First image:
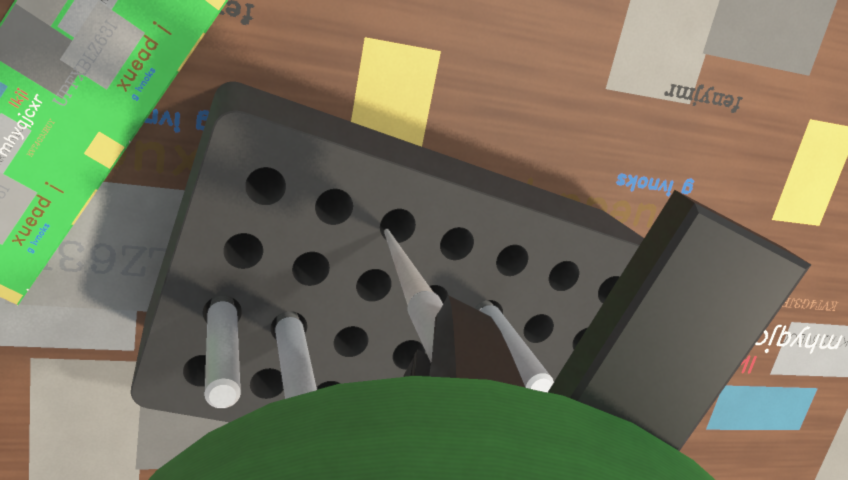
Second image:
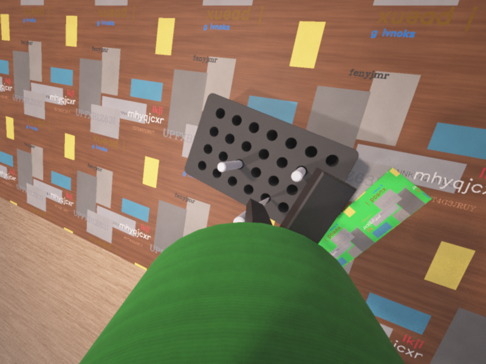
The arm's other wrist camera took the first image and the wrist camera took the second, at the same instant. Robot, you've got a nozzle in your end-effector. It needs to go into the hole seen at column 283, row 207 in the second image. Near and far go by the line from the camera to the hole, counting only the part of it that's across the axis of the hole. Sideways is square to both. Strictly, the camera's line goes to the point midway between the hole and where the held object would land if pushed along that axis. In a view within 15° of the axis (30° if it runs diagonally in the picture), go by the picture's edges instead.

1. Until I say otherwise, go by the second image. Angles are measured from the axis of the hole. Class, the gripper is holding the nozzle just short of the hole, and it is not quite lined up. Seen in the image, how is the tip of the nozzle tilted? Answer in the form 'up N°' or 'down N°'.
down 2°
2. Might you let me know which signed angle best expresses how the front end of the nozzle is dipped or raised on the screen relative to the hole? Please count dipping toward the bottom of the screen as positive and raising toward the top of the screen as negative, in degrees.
+2°
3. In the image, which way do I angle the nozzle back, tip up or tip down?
Tip up
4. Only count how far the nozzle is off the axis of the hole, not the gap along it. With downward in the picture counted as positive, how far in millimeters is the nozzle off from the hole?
-8.5 mm
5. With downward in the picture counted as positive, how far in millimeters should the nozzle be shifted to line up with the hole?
+8.5 mm
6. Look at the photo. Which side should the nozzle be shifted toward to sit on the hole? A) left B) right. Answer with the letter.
B
